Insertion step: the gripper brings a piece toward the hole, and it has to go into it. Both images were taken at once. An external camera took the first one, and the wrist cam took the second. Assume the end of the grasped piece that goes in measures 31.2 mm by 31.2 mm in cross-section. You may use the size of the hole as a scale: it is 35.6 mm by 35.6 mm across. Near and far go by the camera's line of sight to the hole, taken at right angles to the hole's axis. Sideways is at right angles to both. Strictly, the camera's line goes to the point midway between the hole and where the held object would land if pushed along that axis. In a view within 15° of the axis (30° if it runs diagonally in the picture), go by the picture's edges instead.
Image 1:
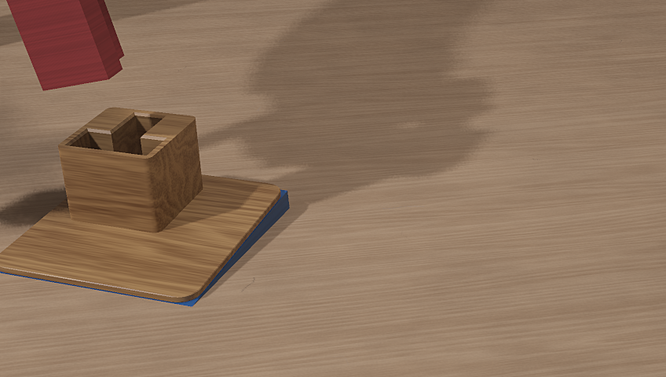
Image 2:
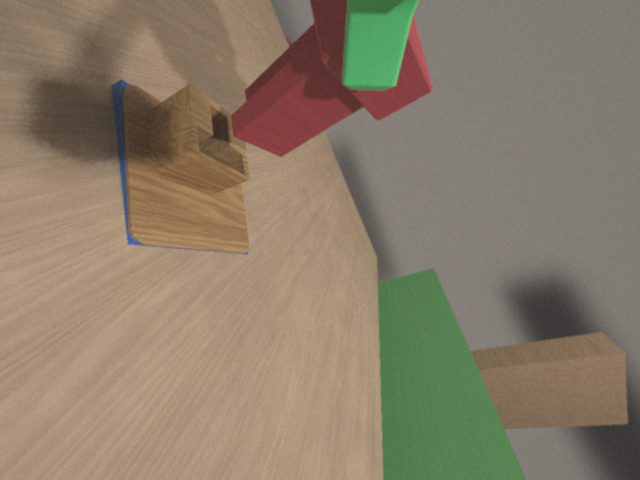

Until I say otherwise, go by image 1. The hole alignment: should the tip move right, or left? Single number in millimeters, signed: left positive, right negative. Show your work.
Tip at [95, 70], hole at [128, 131]
Gap along the axis ≈ 28.6 mm
Pushed straight in, it lands at [105, 136]
Its miss has a component of 22.8 px left
Scale that way ≈ 2.47 px/mm
Offset = 22.8 / 2.47 = 9.2 mm
So: -9.2
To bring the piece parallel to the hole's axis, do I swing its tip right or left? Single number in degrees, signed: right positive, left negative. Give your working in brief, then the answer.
Tip at [95, 70]
20 mm back along its center line: [77, 23]
If it were straight, that would be at [88, 22]
The difference has a component of 10.8 px left
At about 2.63 px/mm, that's 10.8 / 2.63 = 4.1 mm
Its back end leans asin(4.1 / 20) = 12° that way, so its tip points right
So: -12
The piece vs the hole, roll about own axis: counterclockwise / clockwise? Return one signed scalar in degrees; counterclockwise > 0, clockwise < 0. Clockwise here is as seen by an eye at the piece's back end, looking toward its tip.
1
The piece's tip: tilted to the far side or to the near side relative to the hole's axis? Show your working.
If it were straight, the piece would be seen about 70° from end-on
It's seen about 78° from end-on
Its back end leans 78 - 70 = 8° to the far side, so its tip points to the near side
So: near side
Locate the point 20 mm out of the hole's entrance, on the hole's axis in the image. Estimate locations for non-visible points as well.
[121, 86]
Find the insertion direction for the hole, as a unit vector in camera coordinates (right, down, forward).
[0.04, 0.89, 0.46]
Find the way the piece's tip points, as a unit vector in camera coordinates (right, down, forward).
[0.26, 0.89, 0.38]
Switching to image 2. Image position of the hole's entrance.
[222, 136]
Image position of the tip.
[255, 120]
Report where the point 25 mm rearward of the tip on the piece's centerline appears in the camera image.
[289, 93]
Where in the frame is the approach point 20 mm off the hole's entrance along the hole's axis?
[249, 123]
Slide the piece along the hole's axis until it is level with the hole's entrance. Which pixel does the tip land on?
[215, 141]
